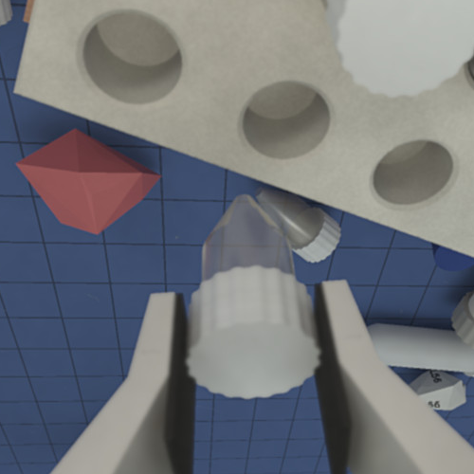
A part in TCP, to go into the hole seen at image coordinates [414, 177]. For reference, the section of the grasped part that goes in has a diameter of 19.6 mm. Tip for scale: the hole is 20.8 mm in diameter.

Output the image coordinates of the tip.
[243, 202]

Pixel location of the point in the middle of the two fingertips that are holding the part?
[251, 329]

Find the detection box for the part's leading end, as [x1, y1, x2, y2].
[233, 194, 253, 209]

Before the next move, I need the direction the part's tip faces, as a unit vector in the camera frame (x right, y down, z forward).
[-0.06, -0.67, 0.74]

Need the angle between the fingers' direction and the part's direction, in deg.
4°

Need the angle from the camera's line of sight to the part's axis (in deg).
40°

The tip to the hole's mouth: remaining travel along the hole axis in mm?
7.8 mm

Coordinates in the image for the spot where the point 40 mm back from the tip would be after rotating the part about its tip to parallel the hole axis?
[252, 336]

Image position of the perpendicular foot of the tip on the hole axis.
[422, 196]

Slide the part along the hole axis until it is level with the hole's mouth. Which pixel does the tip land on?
[242, 182]

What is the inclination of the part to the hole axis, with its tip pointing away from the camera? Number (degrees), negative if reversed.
0

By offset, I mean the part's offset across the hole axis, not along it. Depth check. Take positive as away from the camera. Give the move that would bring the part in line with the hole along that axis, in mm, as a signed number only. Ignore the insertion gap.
+12.6

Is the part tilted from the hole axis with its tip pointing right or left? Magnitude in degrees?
0°

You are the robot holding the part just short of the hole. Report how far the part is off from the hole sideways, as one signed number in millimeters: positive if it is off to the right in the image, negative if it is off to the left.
-42.4 mm

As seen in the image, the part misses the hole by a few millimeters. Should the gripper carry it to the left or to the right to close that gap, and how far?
To the right, 42.4 mm
